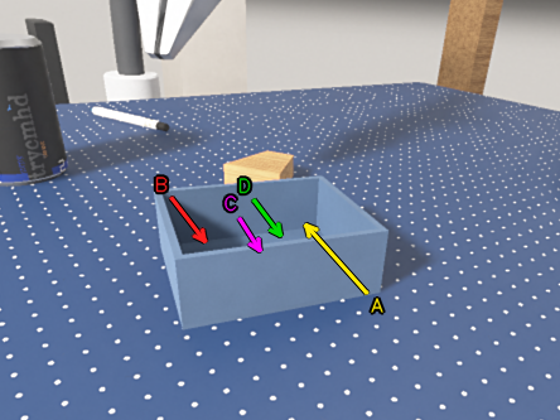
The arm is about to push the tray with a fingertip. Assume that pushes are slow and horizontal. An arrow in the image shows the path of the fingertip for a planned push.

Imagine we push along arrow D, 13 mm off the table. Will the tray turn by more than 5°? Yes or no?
Yes
